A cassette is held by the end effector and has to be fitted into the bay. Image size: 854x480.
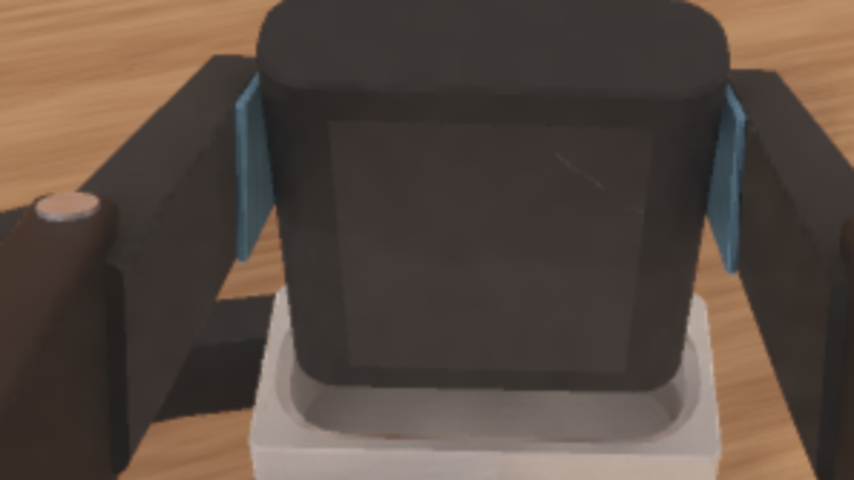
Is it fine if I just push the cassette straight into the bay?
Yes. It's lined up and straight, so slide it straight in.
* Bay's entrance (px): (489, 366)
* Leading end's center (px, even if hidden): (489, 338)
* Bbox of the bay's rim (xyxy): [290, 306, 686, 431]
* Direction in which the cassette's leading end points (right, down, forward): [-0.04, 0.78, 0.63]
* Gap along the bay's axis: 6.1 mm
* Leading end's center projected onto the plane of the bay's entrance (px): (489, 366)
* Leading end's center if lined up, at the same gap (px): (489, 338)
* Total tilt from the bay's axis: 0°
